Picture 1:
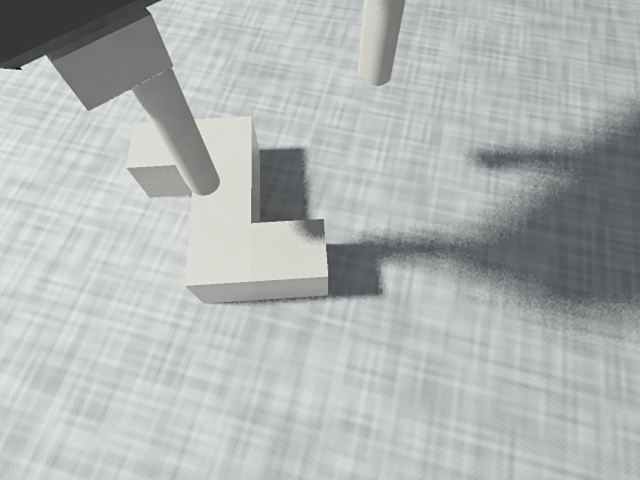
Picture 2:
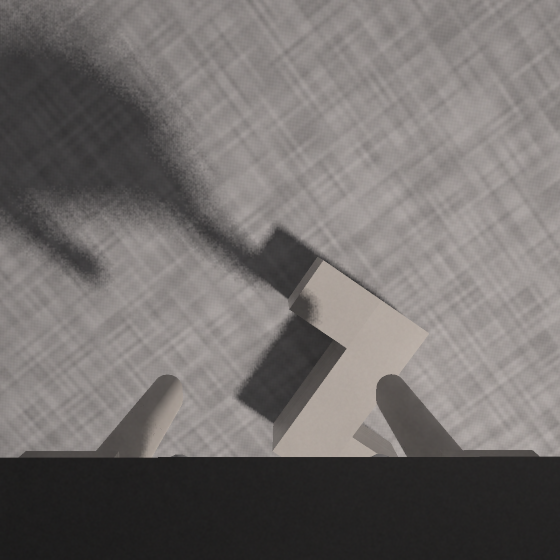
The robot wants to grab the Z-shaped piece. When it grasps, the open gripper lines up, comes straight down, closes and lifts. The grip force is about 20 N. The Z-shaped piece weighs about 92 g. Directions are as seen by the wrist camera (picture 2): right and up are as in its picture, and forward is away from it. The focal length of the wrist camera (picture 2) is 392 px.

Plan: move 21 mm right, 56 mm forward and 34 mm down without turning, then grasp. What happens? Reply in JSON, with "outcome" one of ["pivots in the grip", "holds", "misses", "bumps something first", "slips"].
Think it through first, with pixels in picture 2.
Open fingertips: (253, 428) and (389, 427)
Their height above the table: 10 mm
Way in: clear.
The fingers overlap it by 16 mm from their tips.
Width at the pads: 42 mm
Once gripped, the pads press on it about 25° from head-on.
Weight: about 92 g
Center of mass: (344, 382), 27 mm horizontally from the middle of where it's gripped
The pads can hold that.
Answer: {"outcome": "holds"}

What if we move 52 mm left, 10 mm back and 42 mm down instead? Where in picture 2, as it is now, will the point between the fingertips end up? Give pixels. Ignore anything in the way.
(120, 528)

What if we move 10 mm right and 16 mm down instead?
(307, 436)

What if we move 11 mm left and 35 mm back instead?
(237, 428)

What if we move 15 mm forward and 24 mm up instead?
(279, 321)

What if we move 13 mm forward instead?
(279, 382)

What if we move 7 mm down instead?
(279, 411)

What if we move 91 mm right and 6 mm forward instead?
(523, 387)
